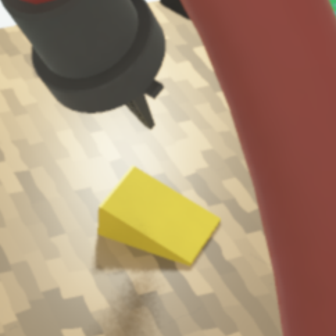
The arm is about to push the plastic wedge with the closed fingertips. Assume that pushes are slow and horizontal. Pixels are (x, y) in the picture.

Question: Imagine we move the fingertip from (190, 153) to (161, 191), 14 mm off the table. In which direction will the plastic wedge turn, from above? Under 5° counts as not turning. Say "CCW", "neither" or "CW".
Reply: neither

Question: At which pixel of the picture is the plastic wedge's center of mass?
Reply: (148, 214)

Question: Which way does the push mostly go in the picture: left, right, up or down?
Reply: down
